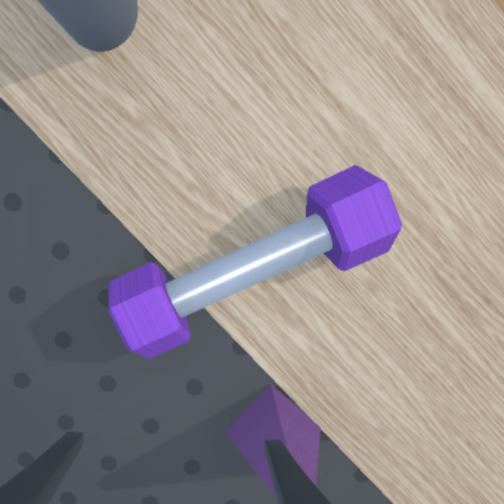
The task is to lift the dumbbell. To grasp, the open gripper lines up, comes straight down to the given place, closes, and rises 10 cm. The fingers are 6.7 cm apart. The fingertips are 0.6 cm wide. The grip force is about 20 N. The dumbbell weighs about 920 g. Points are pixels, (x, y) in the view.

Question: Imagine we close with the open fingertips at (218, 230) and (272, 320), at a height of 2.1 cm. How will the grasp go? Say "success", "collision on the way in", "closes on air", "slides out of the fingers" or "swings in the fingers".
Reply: success
